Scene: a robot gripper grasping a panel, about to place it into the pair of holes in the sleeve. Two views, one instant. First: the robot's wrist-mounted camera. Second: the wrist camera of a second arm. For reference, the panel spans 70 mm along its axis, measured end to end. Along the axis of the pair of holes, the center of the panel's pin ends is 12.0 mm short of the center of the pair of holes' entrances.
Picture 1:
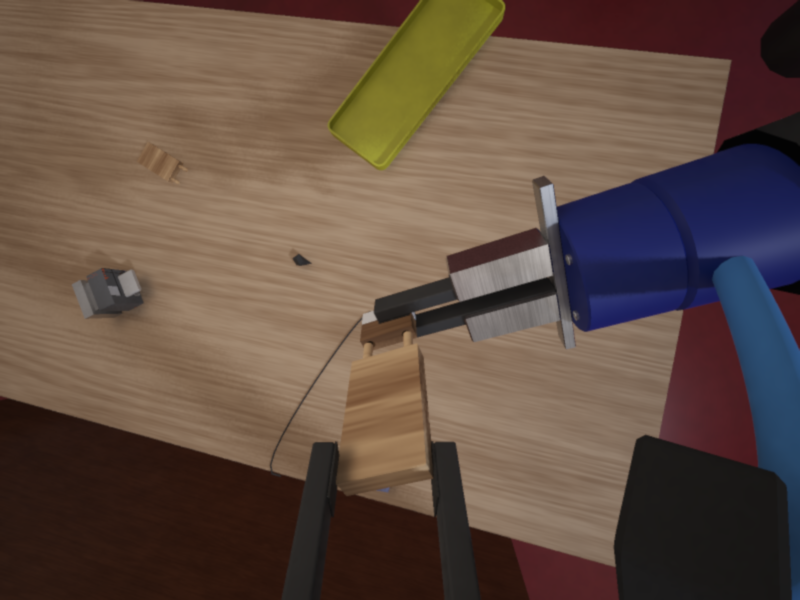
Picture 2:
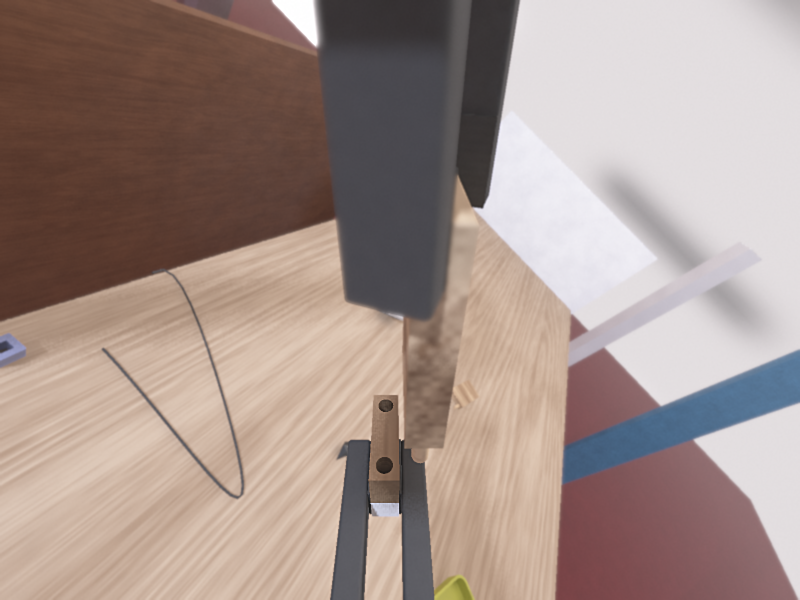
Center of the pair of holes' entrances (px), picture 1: (388, 339)
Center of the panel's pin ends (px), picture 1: (388, 339)
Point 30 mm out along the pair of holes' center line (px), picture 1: (387, 382)
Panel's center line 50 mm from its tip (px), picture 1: (385, 429)
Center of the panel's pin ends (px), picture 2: (417, 421)
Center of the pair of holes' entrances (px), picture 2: (385, 433)
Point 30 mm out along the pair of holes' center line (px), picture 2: (383, 369)
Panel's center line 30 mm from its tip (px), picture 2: (423, 347)
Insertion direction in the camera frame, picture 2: [0.00, 0.80, 0.60]
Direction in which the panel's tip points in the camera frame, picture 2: [-0.01, 0.80, 0.59]
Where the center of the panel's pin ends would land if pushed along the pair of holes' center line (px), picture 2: (416, 444)
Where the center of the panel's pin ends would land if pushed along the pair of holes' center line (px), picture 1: (388, 324)

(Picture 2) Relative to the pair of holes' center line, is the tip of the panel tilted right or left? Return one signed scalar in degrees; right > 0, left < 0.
0

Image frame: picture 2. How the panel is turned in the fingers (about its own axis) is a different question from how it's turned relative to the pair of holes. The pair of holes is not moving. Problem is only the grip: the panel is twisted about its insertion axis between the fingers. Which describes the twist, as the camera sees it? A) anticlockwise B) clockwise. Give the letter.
A

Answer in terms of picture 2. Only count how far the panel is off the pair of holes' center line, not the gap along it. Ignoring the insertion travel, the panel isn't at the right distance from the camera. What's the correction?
Move it farther from the camera.
